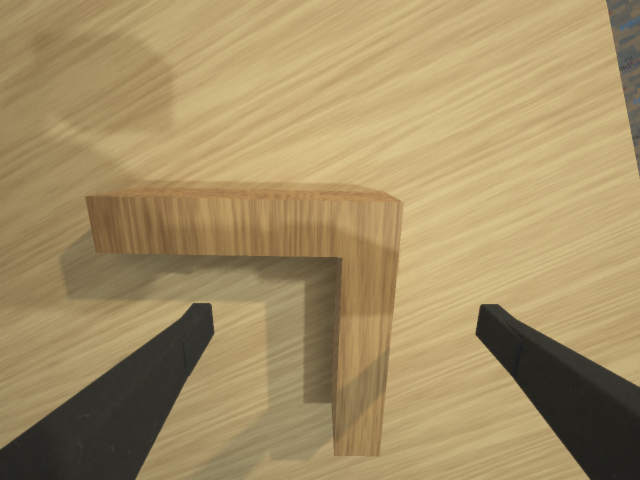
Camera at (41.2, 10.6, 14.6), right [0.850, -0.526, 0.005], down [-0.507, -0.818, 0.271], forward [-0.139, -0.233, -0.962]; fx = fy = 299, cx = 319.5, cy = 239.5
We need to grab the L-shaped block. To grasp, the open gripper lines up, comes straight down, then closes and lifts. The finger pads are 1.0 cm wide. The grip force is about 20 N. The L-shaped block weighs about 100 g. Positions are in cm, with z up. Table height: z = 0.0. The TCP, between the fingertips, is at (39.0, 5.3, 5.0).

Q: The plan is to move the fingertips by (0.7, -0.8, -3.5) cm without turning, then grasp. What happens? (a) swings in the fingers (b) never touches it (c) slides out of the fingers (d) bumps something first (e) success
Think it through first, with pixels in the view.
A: Open fingertips: (260, 286) and (459, 286)
Their height above the table: 1.5 cm
Way in: clear.
The fingers overlap it by 1.8 cm from their tips.
Width at the pads: 2.1 cm
Once gripped, the pads press on it head-on.
Weight: about 100 g
Center of mass: (306, 281), 2.7 cm horizontally from the middle of where it's gripped
The pads can hold that.
Answer: e
